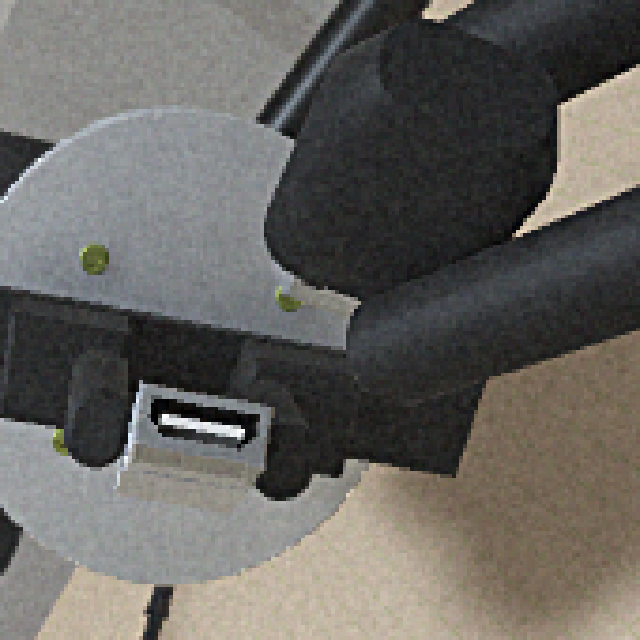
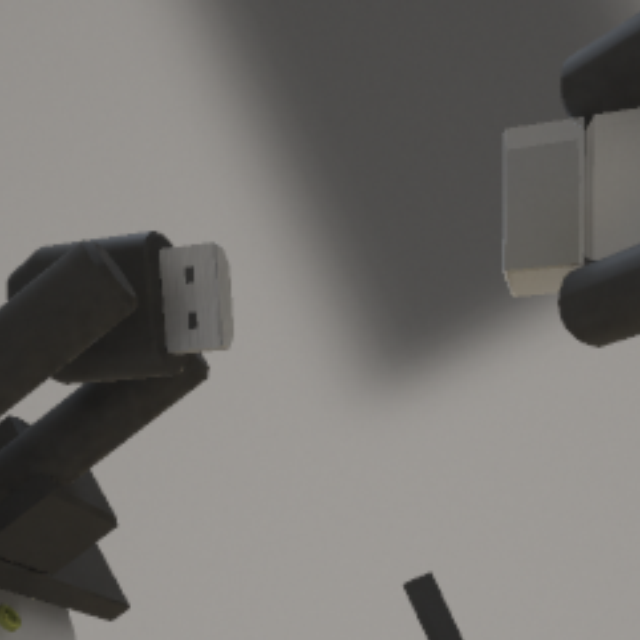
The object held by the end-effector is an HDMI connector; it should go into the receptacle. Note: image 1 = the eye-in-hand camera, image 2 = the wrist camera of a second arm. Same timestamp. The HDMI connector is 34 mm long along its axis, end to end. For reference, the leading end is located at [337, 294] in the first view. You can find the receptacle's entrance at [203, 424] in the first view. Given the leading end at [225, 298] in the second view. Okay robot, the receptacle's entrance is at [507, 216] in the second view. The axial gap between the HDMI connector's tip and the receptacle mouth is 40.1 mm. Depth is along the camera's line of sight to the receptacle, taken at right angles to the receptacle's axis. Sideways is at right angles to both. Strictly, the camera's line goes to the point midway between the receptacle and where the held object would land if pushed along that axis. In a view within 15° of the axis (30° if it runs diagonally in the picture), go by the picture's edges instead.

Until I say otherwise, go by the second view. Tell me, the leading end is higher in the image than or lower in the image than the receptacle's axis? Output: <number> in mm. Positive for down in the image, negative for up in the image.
6
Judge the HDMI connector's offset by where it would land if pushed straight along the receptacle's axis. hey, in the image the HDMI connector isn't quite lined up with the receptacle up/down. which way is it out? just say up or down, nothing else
down
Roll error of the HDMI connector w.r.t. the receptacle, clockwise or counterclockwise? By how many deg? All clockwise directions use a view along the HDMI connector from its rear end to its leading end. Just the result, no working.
11° clockwise
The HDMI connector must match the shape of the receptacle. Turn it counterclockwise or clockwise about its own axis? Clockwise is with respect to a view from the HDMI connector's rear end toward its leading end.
Counterclockwise
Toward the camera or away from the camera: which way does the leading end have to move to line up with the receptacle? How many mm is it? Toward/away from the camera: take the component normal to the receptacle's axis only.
3 mm away
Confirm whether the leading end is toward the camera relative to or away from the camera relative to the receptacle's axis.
Toward
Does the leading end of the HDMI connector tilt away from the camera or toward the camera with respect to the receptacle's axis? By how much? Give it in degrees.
0°
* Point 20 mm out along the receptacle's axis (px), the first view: [233, 363]
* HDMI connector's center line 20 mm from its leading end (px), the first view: [404, 186]
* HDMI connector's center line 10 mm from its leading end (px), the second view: [163, 305]
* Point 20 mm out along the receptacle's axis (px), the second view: [360, 235]
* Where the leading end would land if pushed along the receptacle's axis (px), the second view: [506, 266]
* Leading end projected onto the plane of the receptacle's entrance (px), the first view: [252, 432]
